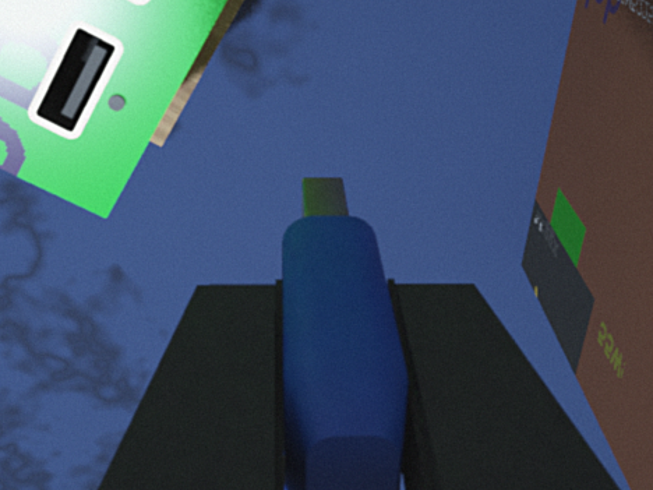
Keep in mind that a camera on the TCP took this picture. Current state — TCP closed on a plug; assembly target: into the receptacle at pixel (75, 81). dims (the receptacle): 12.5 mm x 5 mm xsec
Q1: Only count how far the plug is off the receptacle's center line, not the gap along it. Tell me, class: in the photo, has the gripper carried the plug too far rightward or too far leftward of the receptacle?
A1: It has carried it too far rightward.
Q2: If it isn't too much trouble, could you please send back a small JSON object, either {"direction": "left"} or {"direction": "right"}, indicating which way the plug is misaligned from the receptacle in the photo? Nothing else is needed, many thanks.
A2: {"direction": "right"}
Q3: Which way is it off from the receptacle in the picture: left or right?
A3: Right
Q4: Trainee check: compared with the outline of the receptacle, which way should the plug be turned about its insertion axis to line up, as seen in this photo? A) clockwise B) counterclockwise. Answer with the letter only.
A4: A
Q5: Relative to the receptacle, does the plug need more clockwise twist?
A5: Yes.
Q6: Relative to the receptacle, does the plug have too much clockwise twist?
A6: No.
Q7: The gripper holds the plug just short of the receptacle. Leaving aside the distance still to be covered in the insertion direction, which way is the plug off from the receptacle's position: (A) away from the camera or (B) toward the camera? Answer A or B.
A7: A
